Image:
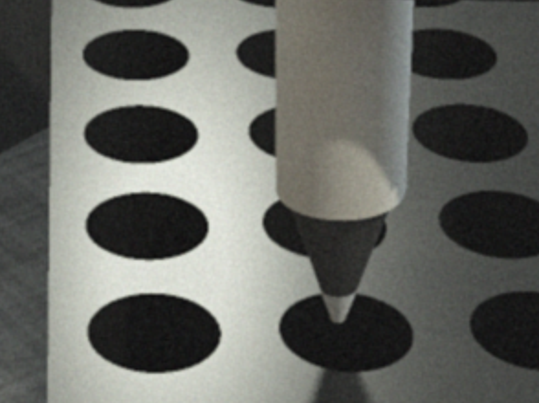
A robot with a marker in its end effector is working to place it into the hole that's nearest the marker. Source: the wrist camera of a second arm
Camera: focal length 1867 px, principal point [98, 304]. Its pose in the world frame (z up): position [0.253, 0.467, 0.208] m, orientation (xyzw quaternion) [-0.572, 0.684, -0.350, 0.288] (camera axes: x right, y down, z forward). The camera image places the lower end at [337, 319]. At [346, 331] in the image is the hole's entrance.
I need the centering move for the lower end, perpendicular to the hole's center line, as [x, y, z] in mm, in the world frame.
[-0.3, -1.2, 0.0]
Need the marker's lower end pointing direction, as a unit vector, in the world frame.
[-0.08, -0.04, -1.00]
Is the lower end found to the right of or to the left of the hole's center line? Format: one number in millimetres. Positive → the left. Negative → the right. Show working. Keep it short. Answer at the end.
Lower end at [337, 319], hole at [346, 331]
Gap along the axis ≈ 1.9 mm
Pushed straight in, it lands at [336, 330]
Its miss has a component of 9.2 px to the left
Scale that way ≈ 7.47 px/mm
Offset = 9.2 / 7.47 = 1.2 mm
Answer: 1.2
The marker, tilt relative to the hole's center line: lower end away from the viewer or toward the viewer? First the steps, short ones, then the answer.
If it were straight, the marker would be seen about 54° from end-on
It's seen about 58° from end-on
Its back end leans 58 - 54 = 4° away from the viewer, so its lower end points toward the viewer
Answer: Toward
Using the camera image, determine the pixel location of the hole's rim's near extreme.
[342, 371]
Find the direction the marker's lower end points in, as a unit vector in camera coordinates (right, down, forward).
[0.05, 0.85, 0.53]
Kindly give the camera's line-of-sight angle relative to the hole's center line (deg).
53°
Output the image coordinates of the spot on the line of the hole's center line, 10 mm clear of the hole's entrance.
[352, 270]
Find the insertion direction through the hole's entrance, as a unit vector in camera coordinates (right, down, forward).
[-0.01, 0.81, 0.59]
